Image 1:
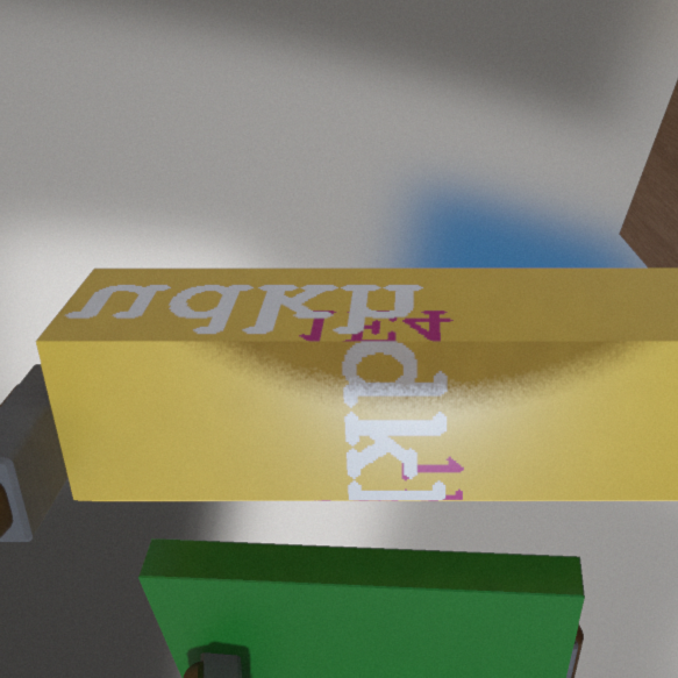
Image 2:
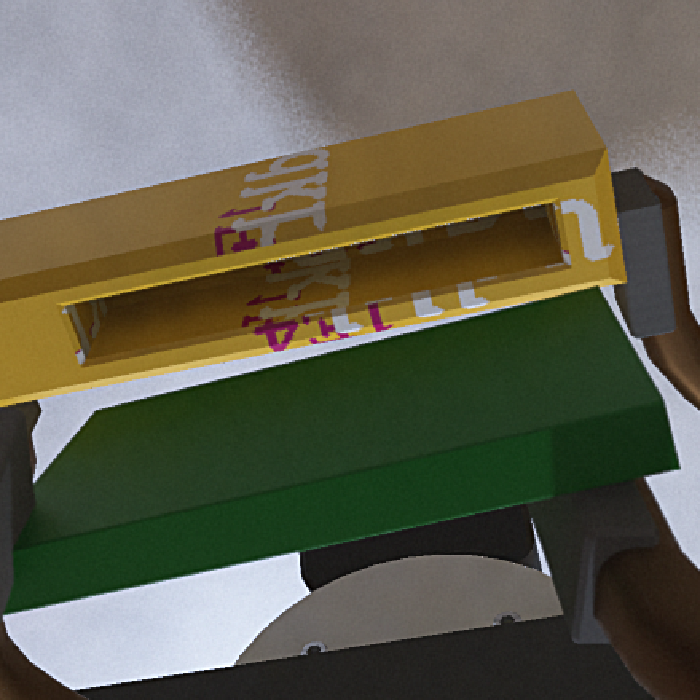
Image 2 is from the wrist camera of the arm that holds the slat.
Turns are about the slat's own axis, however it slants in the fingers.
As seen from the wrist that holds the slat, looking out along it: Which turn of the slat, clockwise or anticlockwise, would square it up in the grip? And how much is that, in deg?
clockwise, 16°
